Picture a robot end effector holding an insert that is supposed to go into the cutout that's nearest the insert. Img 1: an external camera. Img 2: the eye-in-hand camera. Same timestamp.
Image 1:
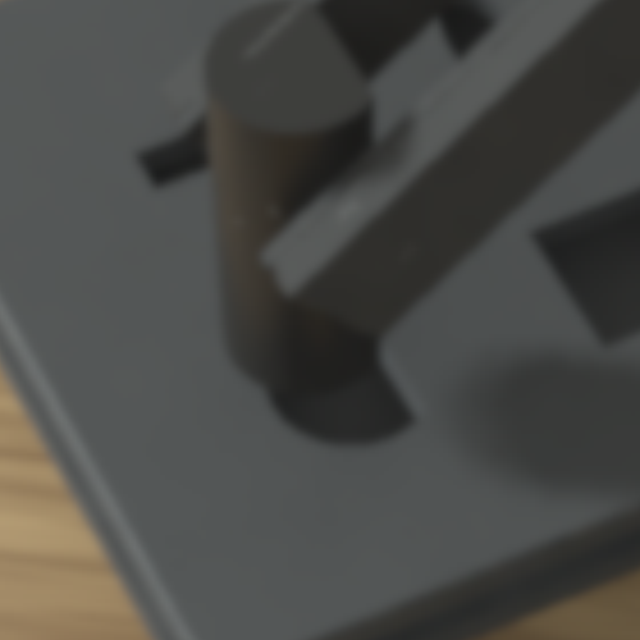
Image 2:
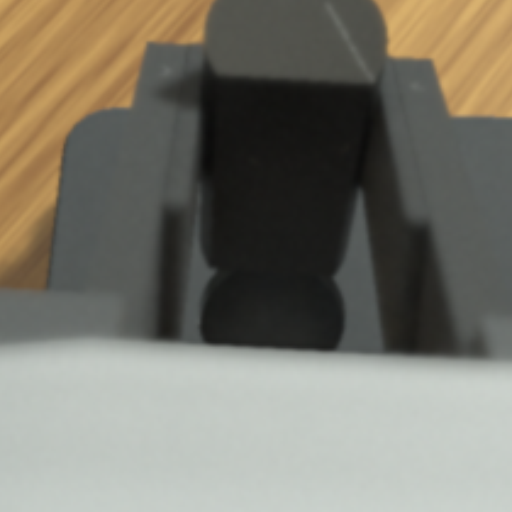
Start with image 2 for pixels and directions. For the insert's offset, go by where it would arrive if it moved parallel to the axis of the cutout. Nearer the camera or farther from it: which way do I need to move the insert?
Nearer the camera.
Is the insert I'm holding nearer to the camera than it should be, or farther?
It's farther than it should be.
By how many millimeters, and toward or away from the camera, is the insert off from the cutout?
3.8 mm away from the camera.
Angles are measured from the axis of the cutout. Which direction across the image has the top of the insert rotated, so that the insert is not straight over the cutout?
Right
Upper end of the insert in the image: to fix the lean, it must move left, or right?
left
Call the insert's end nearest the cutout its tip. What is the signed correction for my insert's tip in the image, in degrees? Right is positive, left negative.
3°
